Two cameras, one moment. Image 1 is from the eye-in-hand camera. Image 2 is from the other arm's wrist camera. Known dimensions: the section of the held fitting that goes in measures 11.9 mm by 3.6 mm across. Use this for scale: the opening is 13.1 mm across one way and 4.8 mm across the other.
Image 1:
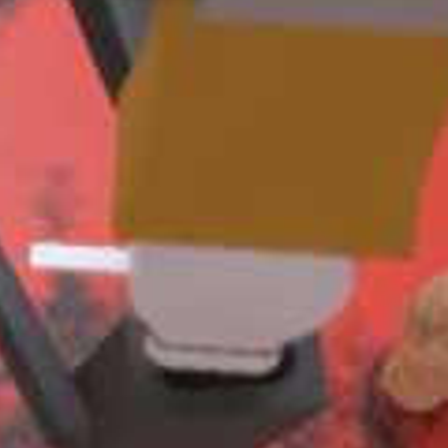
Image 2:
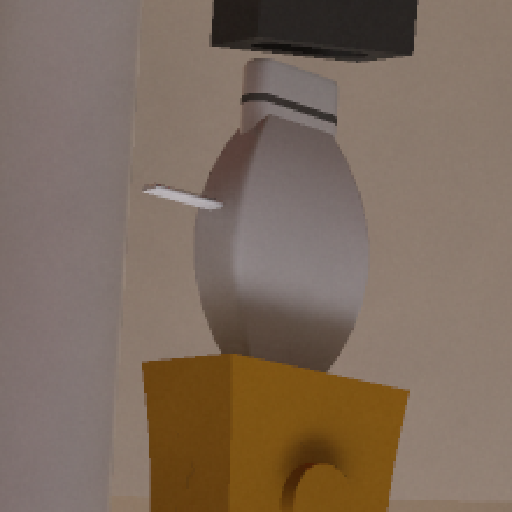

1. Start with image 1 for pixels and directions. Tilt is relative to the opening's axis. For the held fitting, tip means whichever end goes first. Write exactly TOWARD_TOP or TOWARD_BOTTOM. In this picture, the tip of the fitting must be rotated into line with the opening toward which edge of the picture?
TOWARD_TOP
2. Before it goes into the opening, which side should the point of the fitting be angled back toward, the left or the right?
It should be angled back toward the left.
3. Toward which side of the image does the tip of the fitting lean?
Right
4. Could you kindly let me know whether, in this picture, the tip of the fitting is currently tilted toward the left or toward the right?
The tip is tilted toward the right.
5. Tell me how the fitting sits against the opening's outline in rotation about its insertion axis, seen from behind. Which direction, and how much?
Clockwise, 11 degrees
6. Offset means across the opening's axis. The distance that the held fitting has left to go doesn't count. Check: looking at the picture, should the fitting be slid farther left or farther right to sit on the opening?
Farther right
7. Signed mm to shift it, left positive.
-2.2 mm
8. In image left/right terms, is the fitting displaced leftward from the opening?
Yes
